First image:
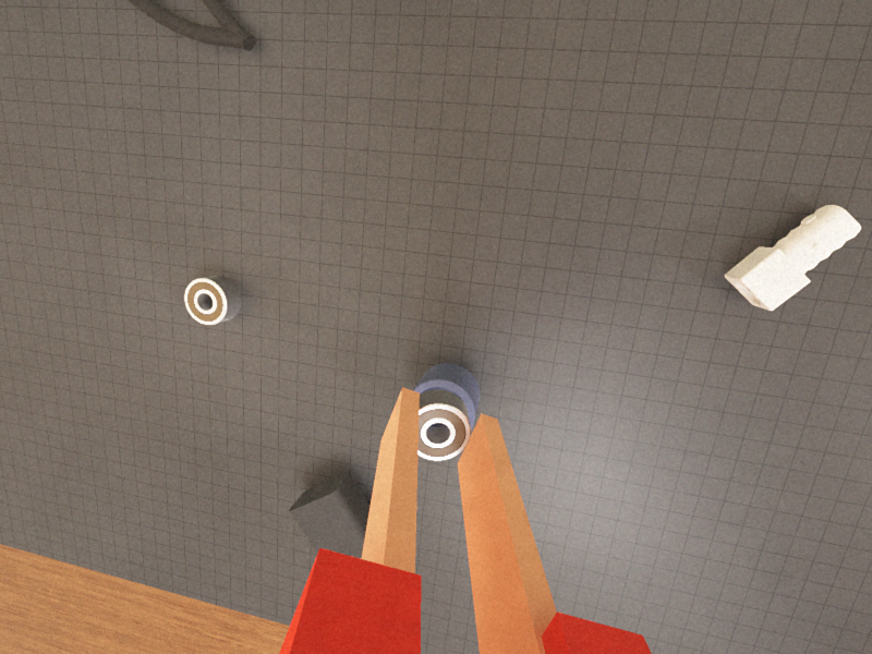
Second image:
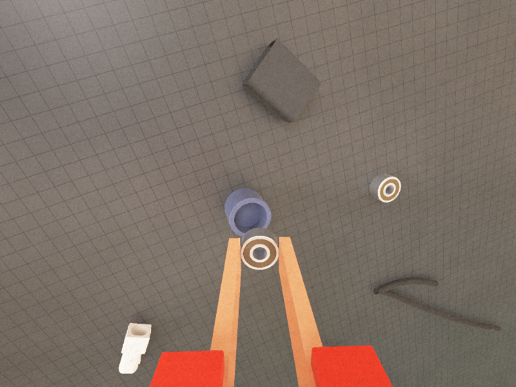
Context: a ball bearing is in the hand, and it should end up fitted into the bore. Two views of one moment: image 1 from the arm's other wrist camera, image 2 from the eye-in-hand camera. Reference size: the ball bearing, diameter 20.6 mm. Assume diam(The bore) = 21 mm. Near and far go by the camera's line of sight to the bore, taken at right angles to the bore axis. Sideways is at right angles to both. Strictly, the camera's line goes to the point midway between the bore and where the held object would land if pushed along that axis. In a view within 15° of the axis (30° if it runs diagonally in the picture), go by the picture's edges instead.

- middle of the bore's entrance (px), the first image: (439, 412)
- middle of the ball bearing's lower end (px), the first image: (437, 417)
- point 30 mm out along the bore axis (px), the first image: (421, 452)
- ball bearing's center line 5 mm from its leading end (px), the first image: (437, 425)
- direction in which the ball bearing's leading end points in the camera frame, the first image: [-0.03, -0.32, 0.95]
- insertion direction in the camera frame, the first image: [0.20, -0.22, 0.95]
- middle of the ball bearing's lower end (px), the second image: (259, 244)
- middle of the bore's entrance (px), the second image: (250, 218)
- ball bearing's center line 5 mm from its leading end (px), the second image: (259, 248)
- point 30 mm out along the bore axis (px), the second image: (264, 242)
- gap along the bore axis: 18.4 mm
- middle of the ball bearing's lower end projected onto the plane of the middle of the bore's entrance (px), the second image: (251, 229)
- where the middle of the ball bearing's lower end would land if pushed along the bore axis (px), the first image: (446, 396)
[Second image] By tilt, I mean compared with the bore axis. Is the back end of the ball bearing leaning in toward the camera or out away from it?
toward
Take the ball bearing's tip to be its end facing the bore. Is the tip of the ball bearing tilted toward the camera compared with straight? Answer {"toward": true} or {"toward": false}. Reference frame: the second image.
{"toward": false}
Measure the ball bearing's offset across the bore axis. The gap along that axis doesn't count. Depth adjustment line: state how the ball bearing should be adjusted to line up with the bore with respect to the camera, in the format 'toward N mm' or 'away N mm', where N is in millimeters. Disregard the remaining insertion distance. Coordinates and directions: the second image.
toward 6.9 mm
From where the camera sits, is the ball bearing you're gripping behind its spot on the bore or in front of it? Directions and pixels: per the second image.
Behind
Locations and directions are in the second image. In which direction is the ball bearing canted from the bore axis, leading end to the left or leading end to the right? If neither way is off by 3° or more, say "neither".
right
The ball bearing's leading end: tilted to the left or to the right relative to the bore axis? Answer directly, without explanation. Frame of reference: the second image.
right
